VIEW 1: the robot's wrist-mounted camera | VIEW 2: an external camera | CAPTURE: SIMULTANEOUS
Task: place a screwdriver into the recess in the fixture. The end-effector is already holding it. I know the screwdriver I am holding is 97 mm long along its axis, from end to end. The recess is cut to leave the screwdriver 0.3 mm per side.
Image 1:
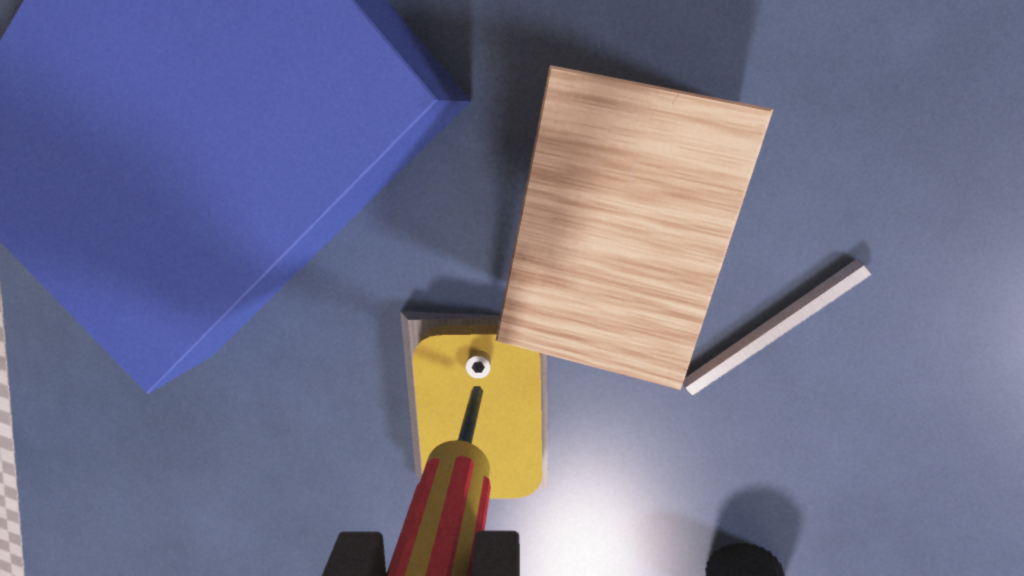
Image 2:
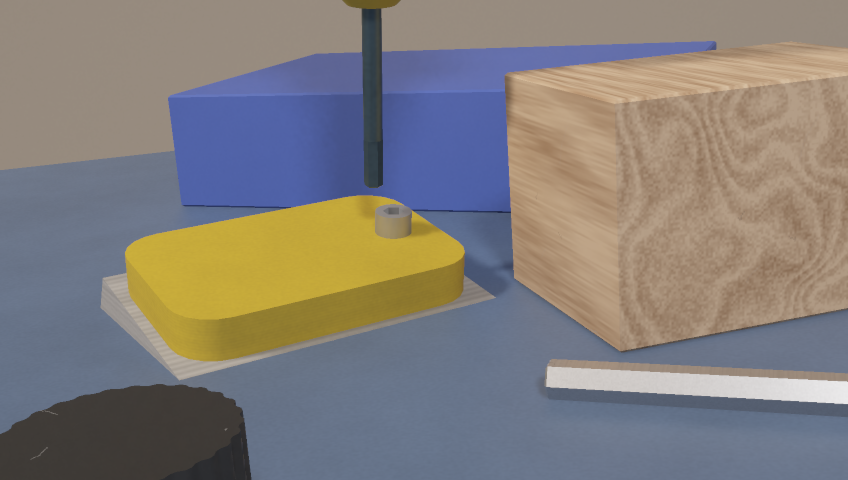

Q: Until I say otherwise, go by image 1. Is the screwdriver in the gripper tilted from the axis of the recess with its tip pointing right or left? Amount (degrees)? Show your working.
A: Tip at (477, 390)
50 mm back along its center line: (452, 493)
If it were straight, that would be at (458, 493)
The difference has a component of 6.2 px left
At about 4.36 px/mm, that's 6.2 / 4.36 = 1.4 mm
Its tail end leans asin(1.4 / 50) = 2° that way, so its tip points right
So: right, 2 deg
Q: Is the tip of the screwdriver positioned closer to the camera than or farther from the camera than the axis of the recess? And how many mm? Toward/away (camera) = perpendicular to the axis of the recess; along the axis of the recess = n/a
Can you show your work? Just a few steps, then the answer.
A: Image 1: tip at (477, 390), recess at (478, 367)
Image 2: tip at (373, 185), recess at (393, 211)
Let g be the gap along the axis, d the offset away from image 1's camera, and s the offset to the right in image 1
s ≈ 1.1 mm
In image 1 it looks 7.1 mm out along the axis: 0.43 g + 0.9 d - 0.01 s = 7.1
In image 2 it looks 5.2 mm out along the axis: 0.92 g - 0.11 d - 0.37 s = 5.2
Solving: g = 6.7 mm, d = 4.7 mm
So: farther, 4.7 mm
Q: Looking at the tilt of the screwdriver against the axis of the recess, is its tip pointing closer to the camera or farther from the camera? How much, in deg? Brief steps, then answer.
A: If it were straight, the screwdriver would be seen about 28° from end-on
It's seen about 29° from end-on
Its tail end leans 29 - 28 = 1° farther from the camera, so its tip points closer to the camera
So: closer, 1 deg
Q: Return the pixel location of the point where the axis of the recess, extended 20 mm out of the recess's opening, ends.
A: (472, 397)
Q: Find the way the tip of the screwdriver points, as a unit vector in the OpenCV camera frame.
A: [0.06, -0.30, 0.95]
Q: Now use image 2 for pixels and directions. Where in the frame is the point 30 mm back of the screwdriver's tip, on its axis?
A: (371, 41)
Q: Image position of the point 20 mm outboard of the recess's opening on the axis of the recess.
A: (394, 120)
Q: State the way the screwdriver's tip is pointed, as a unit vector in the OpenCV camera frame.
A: [-0.01, 0.92, 0.38]
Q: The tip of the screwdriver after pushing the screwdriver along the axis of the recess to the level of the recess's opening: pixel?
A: (373, 215)
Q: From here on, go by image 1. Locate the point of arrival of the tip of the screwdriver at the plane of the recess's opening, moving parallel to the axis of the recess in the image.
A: (479, 380)
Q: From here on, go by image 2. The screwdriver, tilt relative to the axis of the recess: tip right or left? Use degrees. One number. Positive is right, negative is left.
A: 1
